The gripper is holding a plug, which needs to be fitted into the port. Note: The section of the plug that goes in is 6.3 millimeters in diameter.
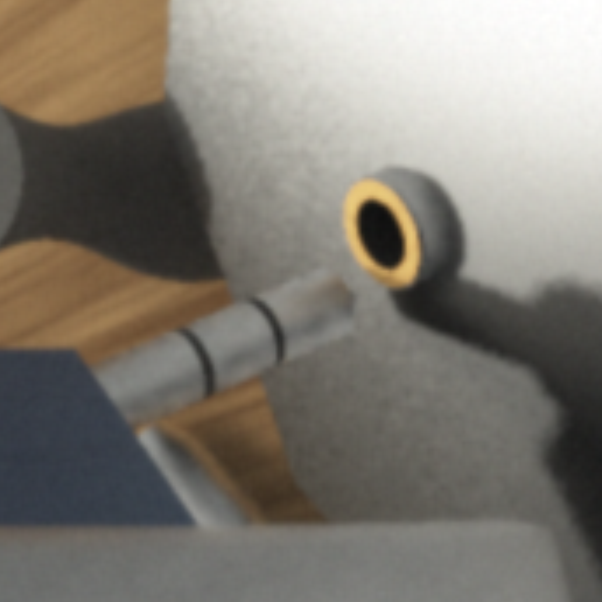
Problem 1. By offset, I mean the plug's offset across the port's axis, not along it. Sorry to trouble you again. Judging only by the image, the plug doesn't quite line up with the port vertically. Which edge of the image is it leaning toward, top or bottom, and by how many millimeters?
Bottom, 3.8 mm

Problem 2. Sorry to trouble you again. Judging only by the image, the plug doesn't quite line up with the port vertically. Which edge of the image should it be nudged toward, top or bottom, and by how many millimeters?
Top, 3.8 mm

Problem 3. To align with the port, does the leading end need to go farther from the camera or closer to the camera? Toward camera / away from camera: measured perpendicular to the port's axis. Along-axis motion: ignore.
closer

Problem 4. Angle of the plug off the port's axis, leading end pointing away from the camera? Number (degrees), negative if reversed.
0

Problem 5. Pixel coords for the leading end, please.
[341, 298]

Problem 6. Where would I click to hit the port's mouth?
[380, 234]

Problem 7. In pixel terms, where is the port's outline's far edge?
[361, 243]

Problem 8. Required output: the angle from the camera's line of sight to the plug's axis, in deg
56°

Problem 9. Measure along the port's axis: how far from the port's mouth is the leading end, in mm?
1.6 mm

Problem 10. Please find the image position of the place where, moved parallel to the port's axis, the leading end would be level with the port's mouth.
[354, 292]

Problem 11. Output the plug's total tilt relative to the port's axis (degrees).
0°
